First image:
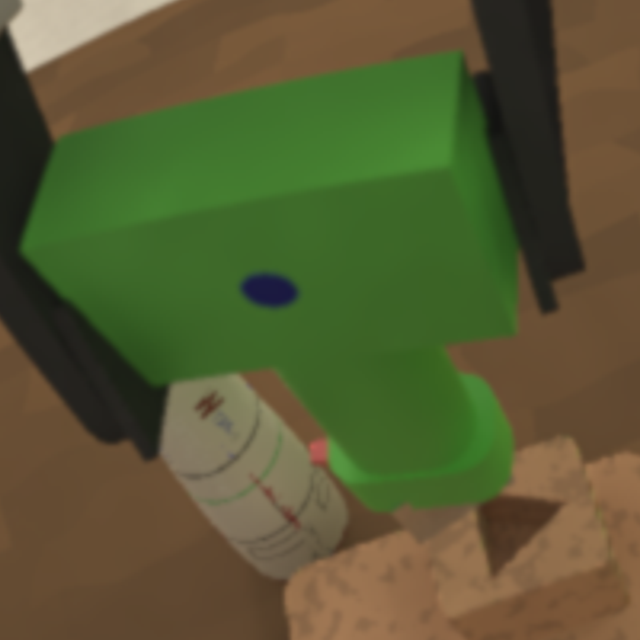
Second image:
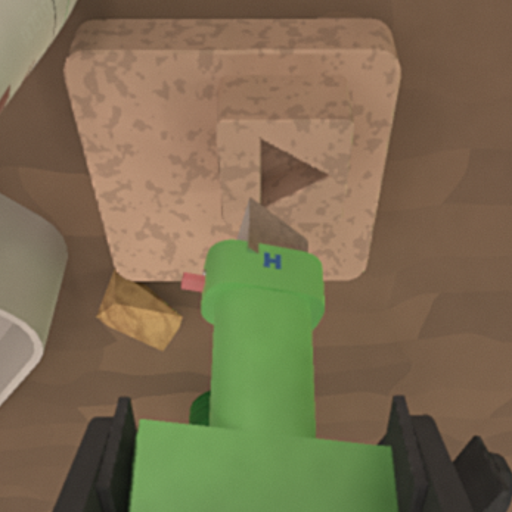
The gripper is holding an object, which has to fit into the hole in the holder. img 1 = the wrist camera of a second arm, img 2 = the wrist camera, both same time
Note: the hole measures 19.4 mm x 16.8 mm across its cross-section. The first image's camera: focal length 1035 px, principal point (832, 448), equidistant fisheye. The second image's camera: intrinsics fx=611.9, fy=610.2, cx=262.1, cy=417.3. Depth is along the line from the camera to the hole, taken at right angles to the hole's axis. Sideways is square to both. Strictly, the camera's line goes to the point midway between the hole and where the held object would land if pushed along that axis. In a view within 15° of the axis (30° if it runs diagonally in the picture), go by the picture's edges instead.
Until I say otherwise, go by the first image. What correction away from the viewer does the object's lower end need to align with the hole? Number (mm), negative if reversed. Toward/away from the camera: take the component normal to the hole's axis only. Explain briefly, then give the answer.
The first image: tip at (453, 489), hole at (508, 522)
The second image: tip at (263, 229), hole at (283, 176)
Let g be the gap along the axis, d the offset away from the first image's camera, and s the offset to the right in the first image
s ≈ -5.3 mm
In the first image it looks 9.0 mm out along the axis: 0.54 g + 0.84 d + 0.02 s = 9.0
In the second image it looks 11.2 mm out along the axis: 0.56 g - 0.81 d - 0.15 s = 11.2
Solving: g = 17.8 mm, d = -0.6 mm
Answer: 0.6

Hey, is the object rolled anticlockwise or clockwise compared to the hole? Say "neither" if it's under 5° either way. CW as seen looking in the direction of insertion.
Clockwise

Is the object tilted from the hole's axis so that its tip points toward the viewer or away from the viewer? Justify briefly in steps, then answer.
If it were straight, the object would be seen about 36° from end-on
It's seen about 29° from end-on
Its tail end leans 36 - 29 = 7° toward the viewer, so its tip points away from the viewer
Answer: Away
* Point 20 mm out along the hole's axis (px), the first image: (476, 463)
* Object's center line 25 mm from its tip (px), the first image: (405, 421)
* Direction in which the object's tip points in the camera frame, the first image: [-0.05, 0.42, 0.91]
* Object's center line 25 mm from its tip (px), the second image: (262, 319)
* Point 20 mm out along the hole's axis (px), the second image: (285, 230)
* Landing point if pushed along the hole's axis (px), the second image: (262, 182)
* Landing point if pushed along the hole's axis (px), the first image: (484, 539)

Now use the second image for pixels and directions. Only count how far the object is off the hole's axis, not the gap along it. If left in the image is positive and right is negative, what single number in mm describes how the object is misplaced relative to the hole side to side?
+5.1 mm

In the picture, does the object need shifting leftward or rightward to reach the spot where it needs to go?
It needs shifting rightward.
